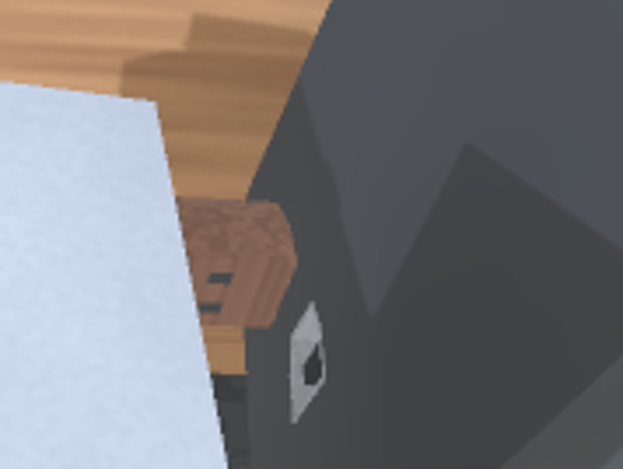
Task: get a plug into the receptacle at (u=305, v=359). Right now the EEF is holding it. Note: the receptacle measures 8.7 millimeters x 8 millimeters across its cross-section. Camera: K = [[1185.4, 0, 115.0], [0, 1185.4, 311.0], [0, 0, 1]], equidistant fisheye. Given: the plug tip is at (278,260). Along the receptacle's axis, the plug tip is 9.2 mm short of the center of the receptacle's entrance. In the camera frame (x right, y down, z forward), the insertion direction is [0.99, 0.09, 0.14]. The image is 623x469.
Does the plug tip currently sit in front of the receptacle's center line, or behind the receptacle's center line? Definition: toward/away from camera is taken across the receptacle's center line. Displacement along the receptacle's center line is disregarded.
In front
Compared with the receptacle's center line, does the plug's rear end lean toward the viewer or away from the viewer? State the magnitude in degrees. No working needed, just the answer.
Toward, 2°
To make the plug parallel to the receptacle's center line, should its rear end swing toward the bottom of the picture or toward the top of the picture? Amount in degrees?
Up, 3°
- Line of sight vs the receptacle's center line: 72°
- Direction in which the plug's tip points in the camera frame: [0.98, 0.04, 0.17]
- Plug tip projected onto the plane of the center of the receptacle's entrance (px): (386,271)
